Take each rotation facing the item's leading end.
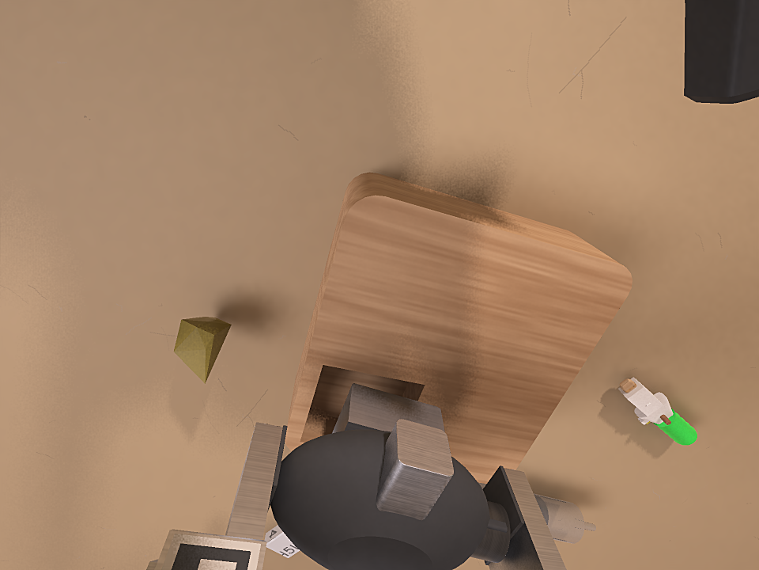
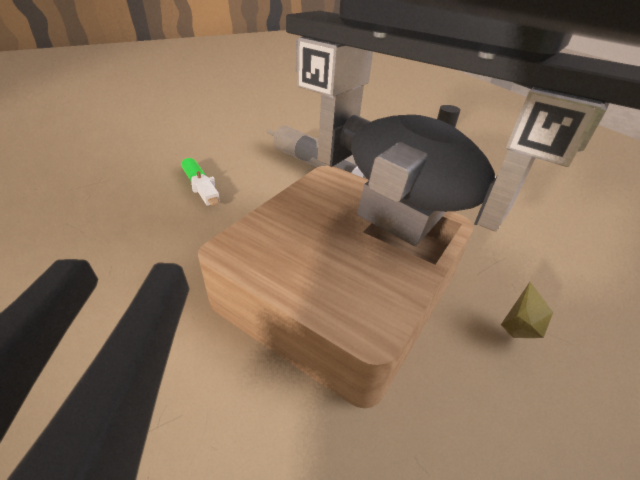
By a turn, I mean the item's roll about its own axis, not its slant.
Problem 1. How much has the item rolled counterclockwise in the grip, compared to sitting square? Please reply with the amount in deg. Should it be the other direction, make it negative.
0
